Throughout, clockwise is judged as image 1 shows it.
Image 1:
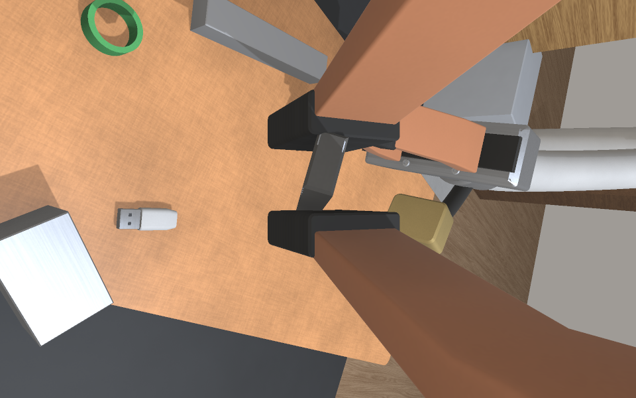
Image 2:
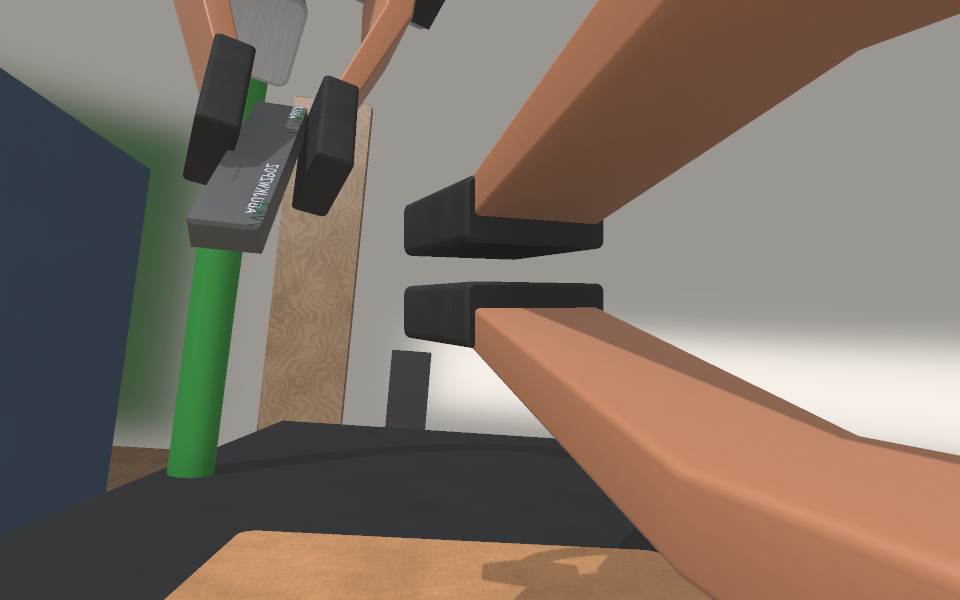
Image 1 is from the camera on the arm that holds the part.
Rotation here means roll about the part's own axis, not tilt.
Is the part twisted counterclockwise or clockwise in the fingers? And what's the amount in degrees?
16° clockwise
